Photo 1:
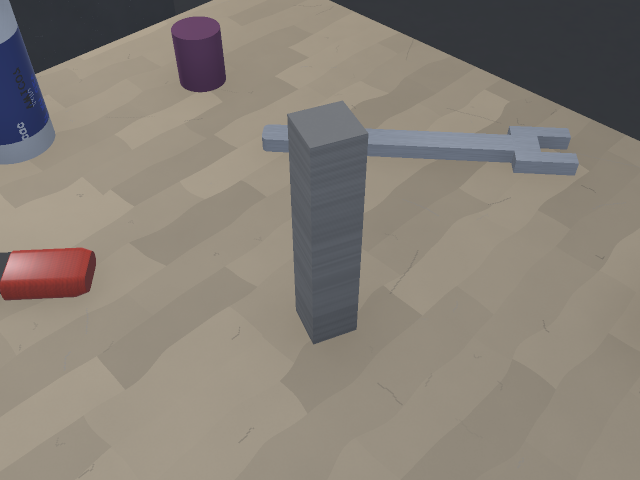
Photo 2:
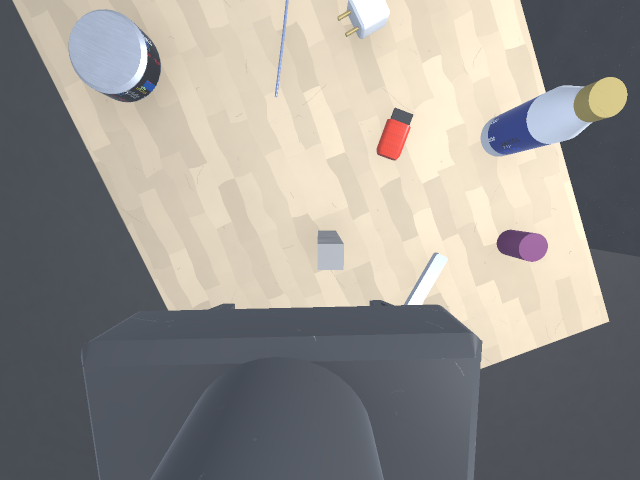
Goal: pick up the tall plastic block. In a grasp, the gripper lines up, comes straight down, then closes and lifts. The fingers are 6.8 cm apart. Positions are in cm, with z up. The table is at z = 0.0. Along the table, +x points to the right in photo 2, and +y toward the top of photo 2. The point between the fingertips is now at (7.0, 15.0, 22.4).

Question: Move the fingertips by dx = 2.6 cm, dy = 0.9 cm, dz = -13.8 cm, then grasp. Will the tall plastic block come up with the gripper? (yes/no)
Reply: yes
